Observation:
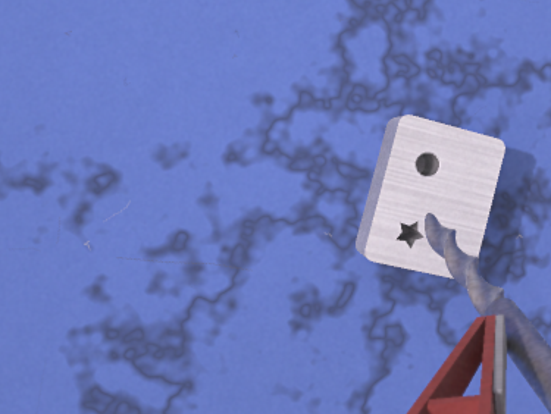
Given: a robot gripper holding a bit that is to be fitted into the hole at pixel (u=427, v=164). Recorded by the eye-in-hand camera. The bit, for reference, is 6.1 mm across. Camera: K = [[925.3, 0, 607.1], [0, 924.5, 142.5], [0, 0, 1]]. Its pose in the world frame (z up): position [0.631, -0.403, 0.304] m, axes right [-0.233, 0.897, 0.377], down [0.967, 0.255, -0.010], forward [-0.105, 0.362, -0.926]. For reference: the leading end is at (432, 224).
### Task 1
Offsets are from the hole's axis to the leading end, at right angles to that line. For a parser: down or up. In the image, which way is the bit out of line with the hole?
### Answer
down
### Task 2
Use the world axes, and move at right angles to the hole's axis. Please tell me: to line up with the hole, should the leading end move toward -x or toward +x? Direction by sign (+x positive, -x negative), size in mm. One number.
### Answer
-14.5
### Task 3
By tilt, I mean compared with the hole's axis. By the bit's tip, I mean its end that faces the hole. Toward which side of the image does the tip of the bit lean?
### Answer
Left
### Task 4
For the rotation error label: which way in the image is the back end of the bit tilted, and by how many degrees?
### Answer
Right, 4°
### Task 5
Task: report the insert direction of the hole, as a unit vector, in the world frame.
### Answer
[0.00, 0.00, -1.00]
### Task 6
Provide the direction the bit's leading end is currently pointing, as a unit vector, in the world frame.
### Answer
[-0.25, -0.14, -0.96]
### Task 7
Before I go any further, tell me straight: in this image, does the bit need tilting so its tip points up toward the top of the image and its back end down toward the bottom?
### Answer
No
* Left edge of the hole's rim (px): (416, 164)
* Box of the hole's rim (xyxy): [416, 153, 439, 176]
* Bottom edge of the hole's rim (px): (427, 176)
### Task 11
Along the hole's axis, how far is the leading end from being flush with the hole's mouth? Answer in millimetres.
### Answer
Can't tell exactly from nearly end-on: roughly 43 to 71 mm. A side view would help.
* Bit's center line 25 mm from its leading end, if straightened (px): (459, 234)
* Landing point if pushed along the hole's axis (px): (387, 208)
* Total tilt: 17°
